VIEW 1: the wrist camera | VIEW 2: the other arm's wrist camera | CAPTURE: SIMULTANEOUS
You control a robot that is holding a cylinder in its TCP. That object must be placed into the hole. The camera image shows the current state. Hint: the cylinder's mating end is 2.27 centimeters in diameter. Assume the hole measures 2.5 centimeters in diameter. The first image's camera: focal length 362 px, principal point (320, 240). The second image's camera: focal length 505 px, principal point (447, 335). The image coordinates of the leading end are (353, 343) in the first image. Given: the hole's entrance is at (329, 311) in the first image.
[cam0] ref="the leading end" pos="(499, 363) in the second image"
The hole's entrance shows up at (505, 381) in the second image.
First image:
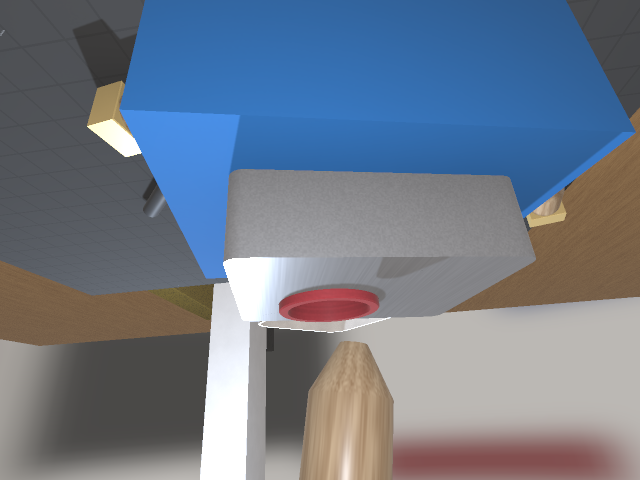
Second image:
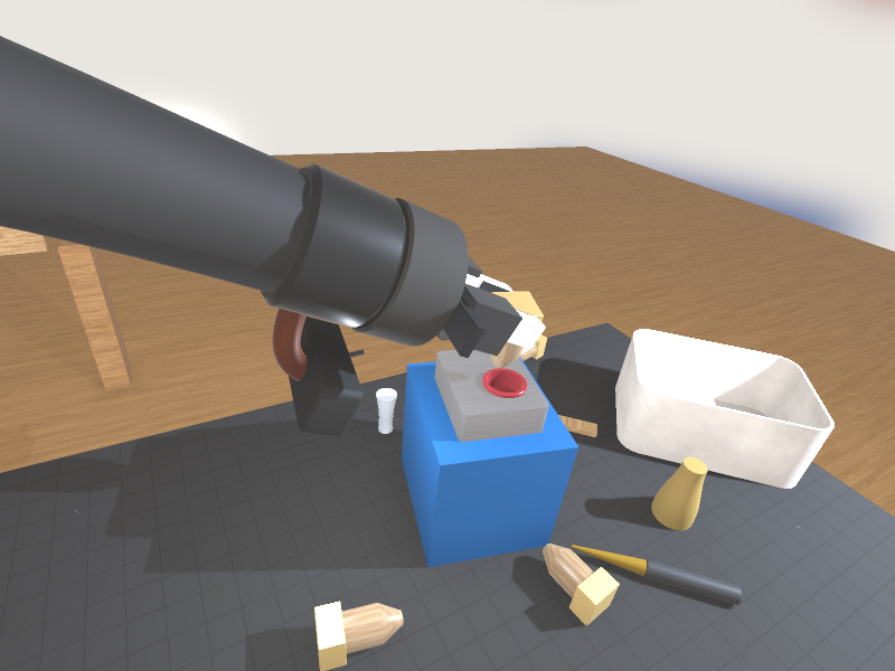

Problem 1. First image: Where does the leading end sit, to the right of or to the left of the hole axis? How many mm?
Right, 6.4 mm
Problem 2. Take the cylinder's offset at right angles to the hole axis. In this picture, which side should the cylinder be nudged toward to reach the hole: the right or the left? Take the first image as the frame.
It should be nudged toward the left.
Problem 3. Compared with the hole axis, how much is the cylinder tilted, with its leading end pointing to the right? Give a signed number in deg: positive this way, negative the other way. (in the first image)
9
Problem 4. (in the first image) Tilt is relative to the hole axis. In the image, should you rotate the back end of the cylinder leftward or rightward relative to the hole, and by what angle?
Rightward, 9°
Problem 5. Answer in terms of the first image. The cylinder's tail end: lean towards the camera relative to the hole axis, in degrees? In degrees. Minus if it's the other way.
1
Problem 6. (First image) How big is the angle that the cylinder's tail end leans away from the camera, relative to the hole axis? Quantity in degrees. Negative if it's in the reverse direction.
-1
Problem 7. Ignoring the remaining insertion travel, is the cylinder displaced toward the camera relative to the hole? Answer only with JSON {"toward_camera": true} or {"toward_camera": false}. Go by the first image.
{"toward_camera": true}
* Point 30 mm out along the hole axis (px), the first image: (336, 423)
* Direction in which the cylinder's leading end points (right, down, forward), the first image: [0.10, -0.90, 0.42]
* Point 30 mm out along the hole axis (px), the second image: (512, 343)
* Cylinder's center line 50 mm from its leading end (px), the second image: (517, 304)
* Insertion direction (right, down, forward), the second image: [-0.09, 0.84, 0.53]
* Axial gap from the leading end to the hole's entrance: 10.2 mm
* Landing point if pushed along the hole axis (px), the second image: (497, 376)
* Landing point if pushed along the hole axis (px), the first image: (350, 308)
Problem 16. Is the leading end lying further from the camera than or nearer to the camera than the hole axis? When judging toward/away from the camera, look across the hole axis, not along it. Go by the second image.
Further
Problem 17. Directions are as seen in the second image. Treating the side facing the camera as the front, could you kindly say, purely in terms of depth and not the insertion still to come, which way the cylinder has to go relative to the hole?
Toward the front
